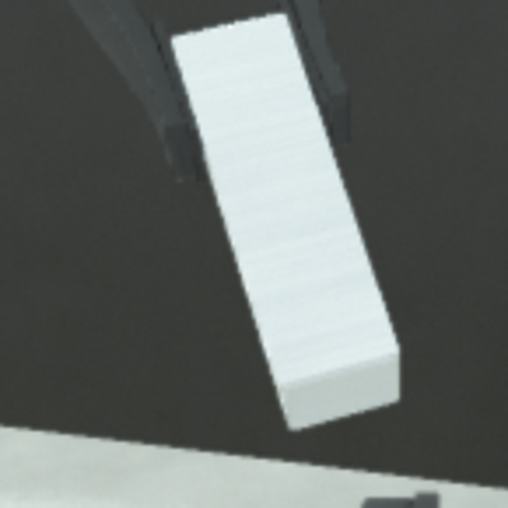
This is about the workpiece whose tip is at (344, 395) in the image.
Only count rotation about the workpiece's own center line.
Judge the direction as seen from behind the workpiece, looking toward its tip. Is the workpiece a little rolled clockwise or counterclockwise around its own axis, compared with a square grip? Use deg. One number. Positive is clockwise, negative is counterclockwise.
5
